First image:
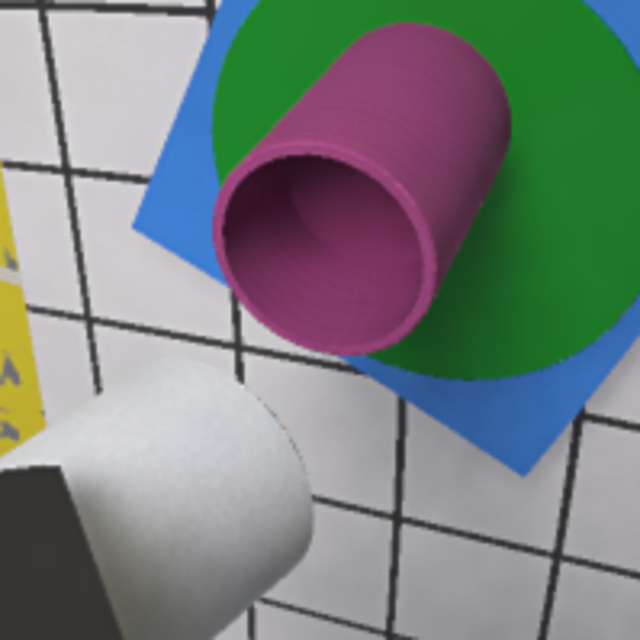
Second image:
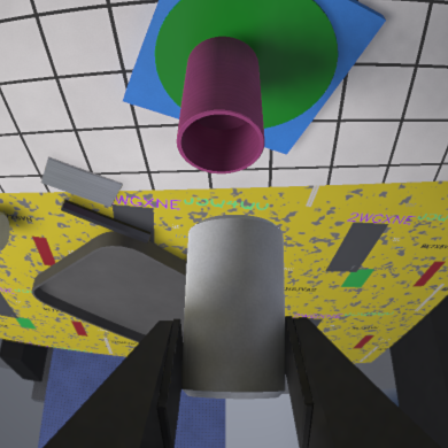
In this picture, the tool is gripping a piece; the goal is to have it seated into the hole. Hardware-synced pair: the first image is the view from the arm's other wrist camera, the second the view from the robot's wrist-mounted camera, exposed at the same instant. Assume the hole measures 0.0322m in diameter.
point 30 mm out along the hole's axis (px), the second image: (219, 202)
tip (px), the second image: (236, 229)
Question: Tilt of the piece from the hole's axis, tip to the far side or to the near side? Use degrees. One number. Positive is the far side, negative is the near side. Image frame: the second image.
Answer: -15
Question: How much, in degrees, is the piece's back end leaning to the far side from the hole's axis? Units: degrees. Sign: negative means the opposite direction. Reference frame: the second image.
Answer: 15
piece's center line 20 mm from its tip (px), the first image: (112, 547)
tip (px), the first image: (222, 464)
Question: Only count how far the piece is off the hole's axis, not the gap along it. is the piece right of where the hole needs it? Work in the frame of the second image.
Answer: yes
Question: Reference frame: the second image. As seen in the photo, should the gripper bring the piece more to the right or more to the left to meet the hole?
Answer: It should bring it more to the left.
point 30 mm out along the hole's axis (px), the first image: (243, 360)
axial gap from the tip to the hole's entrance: 43.8 mm
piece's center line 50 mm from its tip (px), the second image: (233, 382)
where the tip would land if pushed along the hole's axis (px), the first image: (338, 292)
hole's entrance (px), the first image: (320, 253)
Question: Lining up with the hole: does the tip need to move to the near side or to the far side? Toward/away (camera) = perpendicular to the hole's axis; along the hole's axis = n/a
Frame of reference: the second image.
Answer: far side
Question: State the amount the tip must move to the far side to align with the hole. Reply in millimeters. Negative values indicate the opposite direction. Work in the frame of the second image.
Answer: 3.0
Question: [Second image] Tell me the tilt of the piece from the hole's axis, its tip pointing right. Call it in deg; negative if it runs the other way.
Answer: 1
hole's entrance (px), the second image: (220, 144)
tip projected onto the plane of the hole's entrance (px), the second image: (235, 139)
